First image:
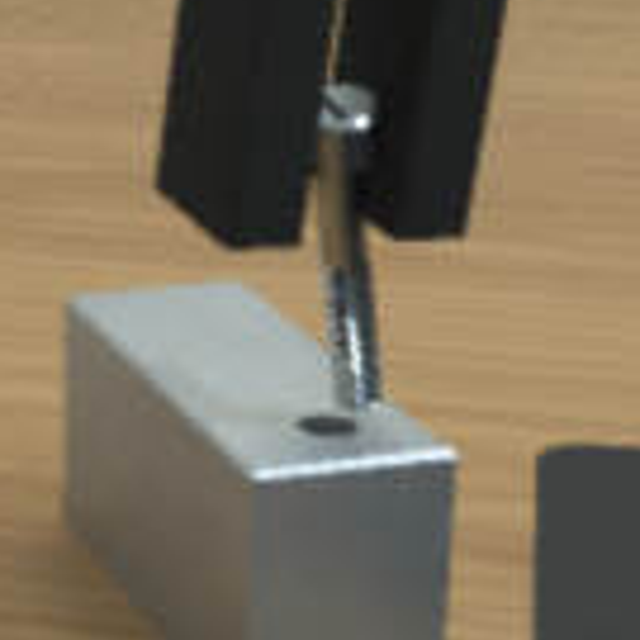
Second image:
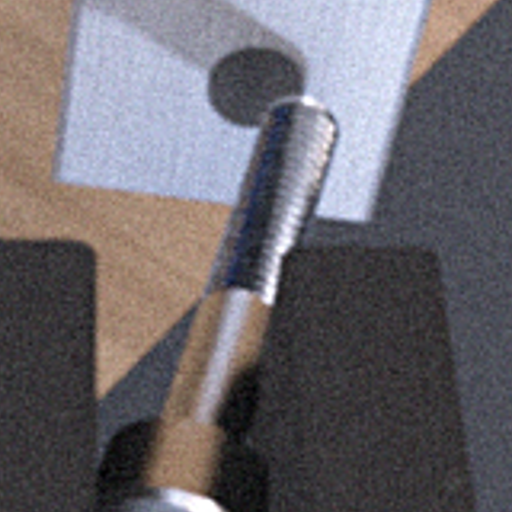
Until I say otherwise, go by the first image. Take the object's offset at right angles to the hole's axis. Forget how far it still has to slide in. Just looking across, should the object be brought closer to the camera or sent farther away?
closer

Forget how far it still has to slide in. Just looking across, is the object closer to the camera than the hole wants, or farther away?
farther away

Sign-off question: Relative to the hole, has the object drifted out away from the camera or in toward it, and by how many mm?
Out away from the camera, 1.0 mm

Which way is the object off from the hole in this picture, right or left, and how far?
Right, 3.5 mm

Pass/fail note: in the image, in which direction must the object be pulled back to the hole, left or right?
Left

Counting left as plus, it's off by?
-3.5 mm

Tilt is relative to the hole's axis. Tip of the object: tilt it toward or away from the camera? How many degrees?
Toward, 12°

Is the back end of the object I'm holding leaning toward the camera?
Yes.

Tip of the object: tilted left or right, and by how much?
Right by 7°

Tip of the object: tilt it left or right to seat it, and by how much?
Left by 7°
